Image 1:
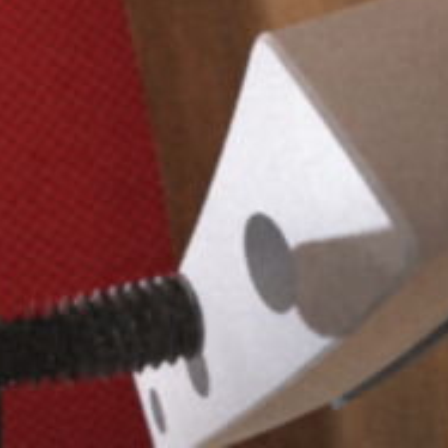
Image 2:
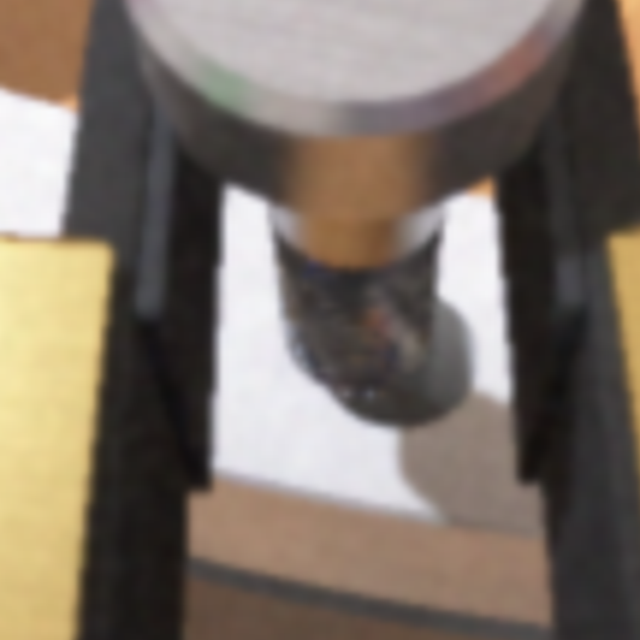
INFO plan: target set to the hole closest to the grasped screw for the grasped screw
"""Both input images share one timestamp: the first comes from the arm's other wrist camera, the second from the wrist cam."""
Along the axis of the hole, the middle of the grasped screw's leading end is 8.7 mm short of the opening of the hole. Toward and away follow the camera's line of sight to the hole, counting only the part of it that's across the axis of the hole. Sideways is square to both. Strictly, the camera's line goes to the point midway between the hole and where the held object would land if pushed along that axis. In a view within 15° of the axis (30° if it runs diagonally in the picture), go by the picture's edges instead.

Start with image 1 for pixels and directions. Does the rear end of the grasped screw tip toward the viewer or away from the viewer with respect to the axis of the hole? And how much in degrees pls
0 degrees
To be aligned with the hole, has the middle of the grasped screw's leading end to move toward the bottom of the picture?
no
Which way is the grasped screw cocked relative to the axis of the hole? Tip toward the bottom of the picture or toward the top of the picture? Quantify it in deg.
down, 1 degree
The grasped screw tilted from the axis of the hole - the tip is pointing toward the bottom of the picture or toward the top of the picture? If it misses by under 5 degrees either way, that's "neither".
neither
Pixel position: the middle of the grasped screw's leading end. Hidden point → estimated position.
(189, 314)
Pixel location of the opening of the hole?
(268, 263)
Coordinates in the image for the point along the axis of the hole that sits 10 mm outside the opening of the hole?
(175, 294)
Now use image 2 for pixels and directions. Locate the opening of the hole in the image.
(399, 356)
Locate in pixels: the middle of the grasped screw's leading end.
(358, 333)
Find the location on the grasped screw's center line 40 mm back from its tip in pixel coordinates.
(355, 27)
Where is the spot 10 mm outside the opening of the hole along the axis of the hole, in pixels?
(401, 312)
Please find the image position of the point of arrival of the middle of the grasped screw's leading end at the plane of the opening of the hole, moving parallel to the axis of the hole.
(359, 370)
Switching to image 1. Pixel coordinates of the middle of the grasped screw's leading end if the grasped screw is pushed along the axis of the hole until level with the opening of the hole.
(268, 286)
